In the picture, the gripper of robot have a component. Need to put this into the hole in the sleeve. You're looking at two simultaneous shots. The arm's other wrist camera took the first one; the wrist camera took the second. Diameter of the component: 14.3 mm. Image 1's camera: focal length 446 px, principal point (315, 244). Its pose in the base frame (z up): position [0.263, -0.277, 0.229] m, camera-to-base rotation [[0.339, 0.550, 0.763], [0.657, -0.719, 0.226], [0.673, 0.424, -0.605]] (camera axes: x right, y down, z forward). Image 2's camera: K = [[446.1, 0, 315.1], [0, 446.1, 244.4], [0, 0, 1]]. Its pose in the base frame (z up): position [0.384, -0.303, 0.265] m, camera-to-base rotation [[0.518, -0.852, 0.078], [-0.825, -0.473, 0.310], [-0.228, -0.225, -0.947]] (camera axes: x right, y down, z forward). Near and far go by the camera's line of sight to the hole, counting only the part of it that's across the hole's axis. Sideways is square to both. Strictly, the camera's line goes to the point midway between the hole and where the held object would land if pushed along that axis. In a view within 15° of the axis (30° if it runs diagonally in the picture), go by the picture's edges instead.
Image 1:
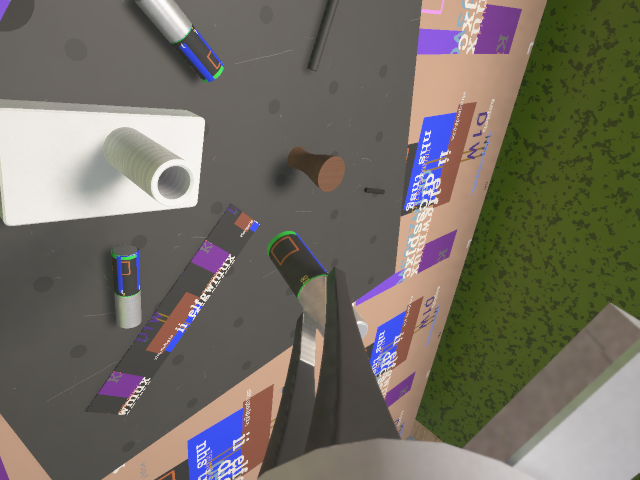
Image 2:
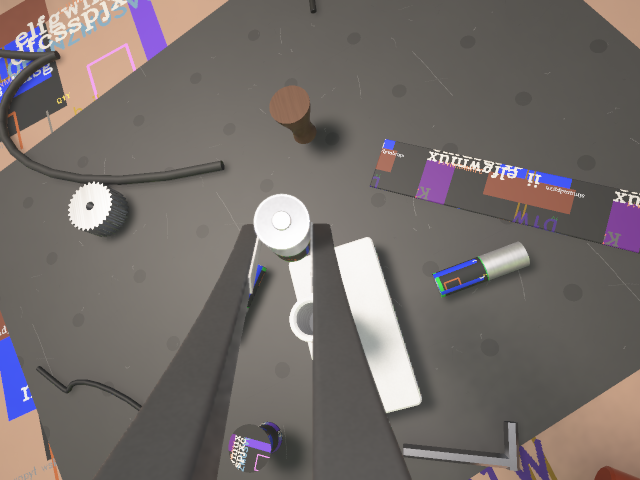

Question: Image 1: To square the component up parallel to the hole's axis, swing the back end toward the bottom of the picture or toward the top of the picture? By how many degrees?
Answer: Up, 15°
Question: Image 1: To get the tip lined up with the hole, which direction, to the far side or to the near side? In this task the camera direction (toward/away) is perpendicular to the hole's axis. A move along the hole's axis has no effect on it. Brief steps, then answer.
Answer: Image 1: tip at (283, 245), hole at (175, 183)
Image 2: tip at (292, 242), hole at (311, 318)
Let g be the gap along the axis, d the offset away from image 1's camera, and s the offset downward in image 1
s ≈ -4.2 mm
In image 1 it looks 46.0 mm out along the axis: 0.56 g + 0.83 d + 0.02 s = 46.0
In image 2 it looks -24.3 mm across the axis (down is positive): -1.0 d + 0.06 s = -24.3
Solving: g = 46.7 mm, d = 24.0 mm
So: Near side
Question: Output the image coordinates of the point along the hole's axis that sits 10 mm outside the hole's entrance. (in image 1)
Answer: (187, 192)
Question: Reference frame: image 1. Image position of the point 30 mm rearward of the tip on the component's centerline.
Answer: (320, 296)
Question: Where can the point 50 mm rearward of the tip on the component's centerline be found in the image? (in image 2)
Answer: (281, 221)
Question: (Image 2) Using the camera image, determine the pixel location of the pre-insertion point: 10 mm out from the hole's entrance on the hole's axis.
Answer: (305, 317)
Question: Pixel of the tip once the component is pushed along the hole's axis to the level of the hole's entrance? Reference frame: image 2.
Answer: (319, 265)
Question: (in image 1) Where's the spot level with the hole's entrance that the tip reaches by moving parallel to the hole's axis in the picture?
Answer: (219, 202)
